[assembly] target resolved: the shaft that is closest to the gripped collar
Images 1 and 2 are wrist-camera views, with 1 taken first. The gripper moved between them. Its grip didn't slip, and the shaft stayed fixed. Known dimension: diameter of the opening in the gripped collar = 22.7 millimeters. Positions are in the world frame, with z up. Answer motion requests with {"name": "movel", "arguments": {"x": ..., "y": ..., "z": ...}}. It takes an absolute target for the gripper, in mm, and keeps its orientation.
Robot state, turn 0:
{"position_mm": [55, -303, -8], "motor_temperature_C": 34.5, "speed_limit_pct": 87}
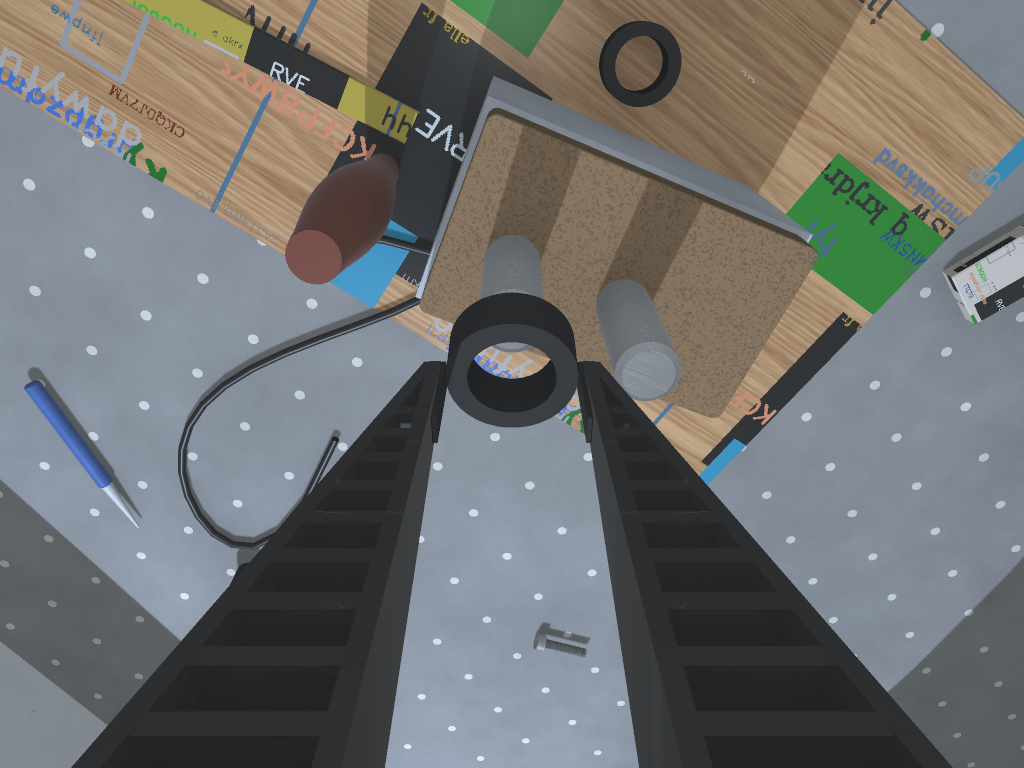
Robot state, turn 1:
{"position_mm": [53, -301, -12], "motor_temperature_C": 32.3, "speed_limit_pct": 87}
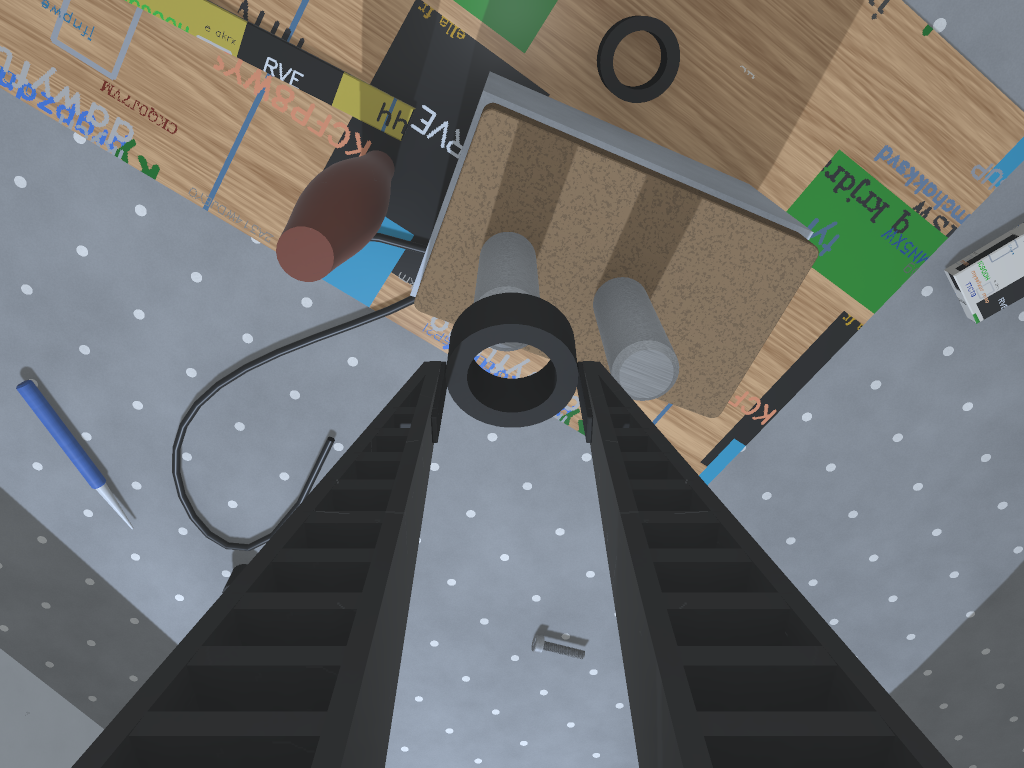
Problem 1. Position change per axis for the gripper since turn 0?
[-2, 2, -4]
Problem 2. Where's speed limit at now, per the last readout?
87%
